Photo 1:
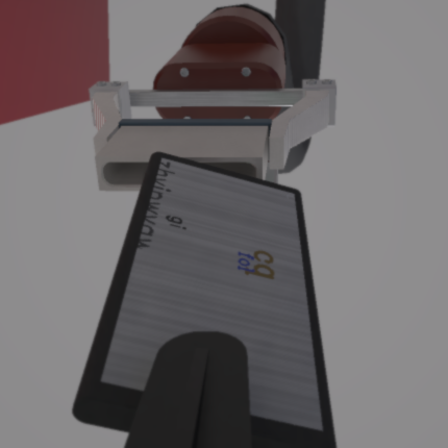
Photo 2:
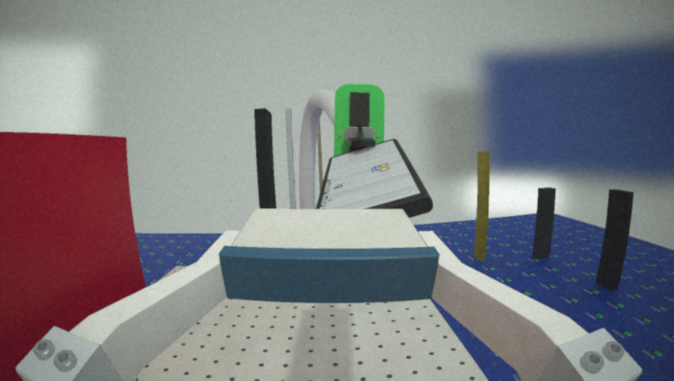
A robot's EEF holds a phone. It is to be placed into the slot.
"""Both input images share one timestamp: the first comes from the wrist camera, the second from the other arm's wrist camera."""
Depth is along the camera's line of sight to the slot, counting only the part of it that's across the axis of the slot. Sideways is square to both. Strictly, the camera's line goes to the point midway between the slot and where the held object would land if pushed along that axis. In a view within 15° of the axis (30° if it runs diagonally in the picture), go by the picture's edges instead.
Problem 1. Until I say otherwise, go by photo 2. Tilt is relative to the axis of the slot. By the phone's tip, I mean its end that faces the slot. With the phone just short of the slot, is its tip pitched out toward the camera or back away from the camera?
Back away from the camera

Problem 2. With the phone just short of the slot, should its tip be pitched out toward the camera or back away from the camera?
Out toward the camera

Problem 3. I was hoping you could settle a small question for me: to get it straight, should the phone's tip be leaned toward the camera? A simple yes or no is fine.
Yes

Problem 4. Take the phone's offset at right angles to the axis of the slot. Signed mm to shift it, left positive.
18.9 mm

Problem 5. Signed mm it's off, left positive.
-18.9 mm

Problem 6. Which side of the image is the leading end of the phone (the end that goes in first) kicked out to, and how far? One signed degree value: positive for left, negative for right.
6°

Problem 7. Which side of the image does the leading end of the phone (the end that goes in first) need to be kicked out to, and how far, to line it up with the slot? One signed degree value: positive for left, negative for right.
-6°
